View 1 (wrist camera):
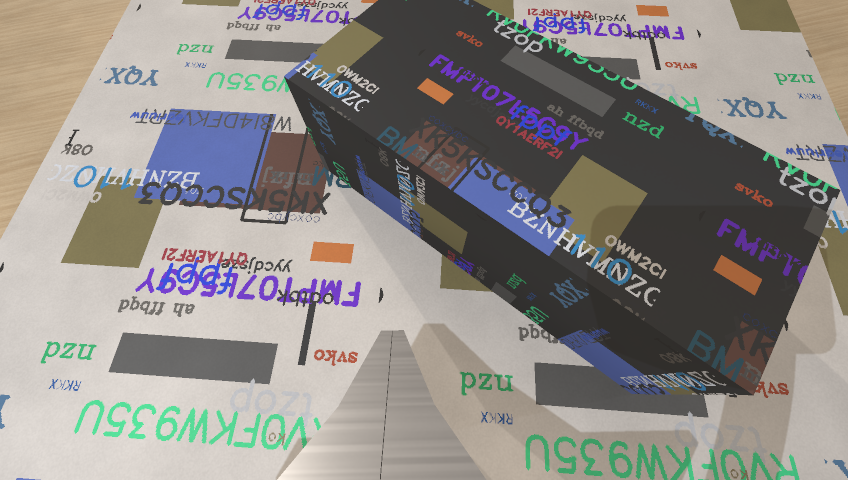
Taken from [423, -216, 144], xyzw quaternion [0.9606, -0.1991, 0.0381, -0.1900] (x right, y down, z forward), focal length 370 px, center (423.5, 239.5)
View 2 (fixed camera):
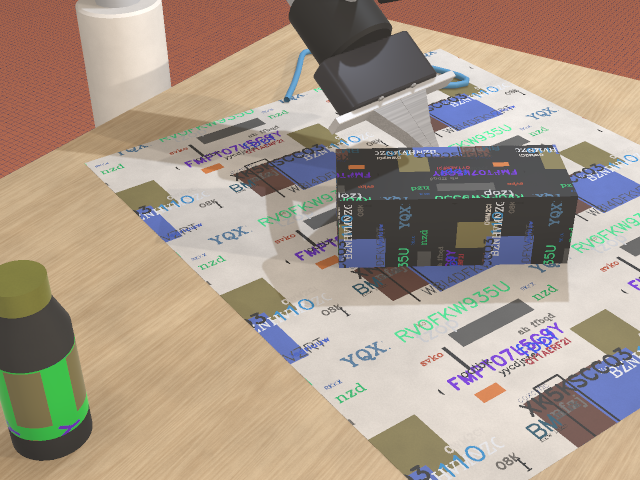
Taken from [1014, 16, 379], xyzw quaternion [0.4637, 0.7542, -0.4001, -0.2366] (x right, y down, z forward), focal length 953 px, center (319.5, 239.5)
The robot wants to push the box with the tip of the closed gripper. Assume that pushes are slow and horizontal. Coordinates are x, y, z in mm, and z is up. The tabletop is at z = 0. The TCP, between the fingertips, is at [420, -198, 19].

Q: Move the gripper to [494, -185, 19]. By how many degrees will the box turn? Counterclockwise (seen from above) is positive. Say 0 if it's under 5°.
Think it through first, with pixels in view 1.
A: The push goes from [393, 341] to [567, 228].
In view 1, it goes mostly right.
The center of mass is at [520, 176]. Projected to the push's height, it's at [515, 186].
The push's line passes below the center of mass.
Pushing right, below the center of mass, turns it counterclockwise.
Answer: 24
